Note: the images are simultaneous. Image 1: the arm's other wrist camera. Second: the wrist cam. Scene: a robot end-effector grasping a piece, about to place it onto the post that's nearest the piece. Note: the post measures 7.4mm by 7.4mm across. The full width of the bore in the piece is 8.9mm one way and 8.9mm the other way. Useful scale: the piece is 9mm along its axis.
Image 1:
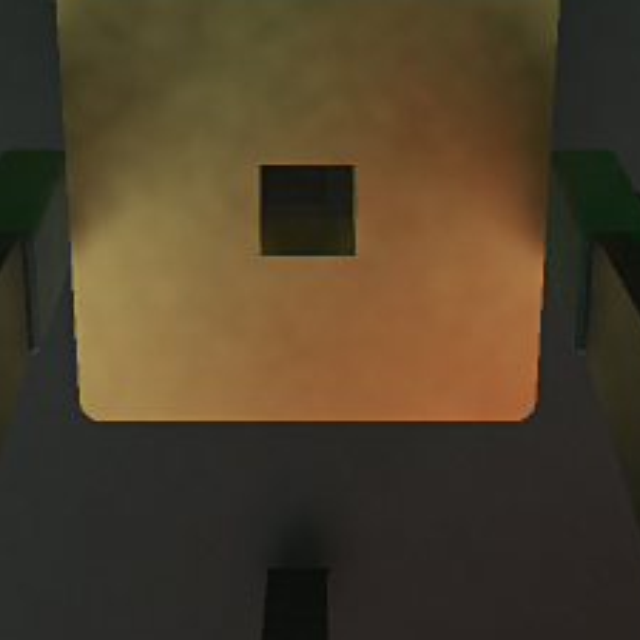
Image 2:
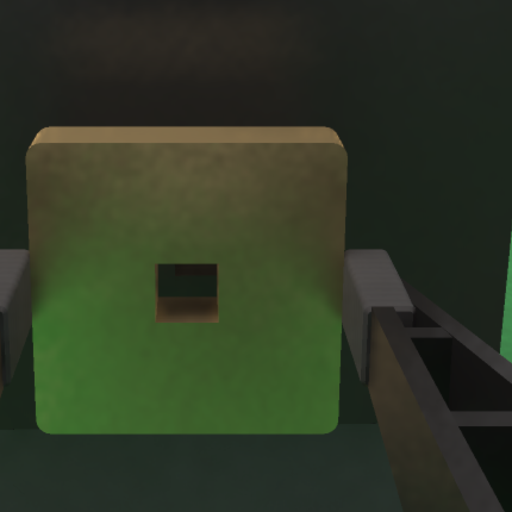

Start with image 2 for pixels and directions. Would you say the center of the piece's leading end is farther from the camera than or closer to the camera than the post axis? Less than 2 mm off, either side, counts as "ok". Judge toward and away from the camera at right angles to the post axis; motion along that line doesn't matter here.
ok
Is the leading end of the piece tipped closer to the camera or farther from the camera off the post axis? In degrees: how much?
4.4 degrees farther
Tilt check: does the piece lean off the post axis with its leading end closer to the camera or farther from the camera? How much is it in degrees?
4.4 degrees farther
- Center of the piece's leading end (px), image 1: (307, 175)
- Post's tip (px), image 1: (290, 167)
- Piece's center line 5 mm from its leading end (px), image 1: (307, 194)
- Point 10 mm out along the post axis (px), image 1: (286, 196)
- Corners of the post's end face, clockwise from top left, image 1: (252, 131), (327, 131), (327, 203), (253, 203)
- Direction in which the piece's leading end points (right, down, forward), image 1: [0.00, -0.36, 0.93]
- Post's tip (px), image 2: (198, 253)
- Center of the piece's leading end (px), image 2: (187, 269)
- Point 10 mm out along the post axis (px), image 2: (200, 283)
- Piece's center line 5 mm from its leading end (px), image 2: (187, 281)
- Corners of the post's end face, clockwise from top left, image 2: (174, 231), (223, 230), (223, 275), (174, 276)
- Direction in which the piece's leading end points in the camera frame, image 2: [0.00, -0.24, 0.97]
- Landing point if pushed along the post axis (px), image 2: (187, 256)
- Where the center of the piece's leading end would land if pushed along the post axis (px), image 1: (308, 163)
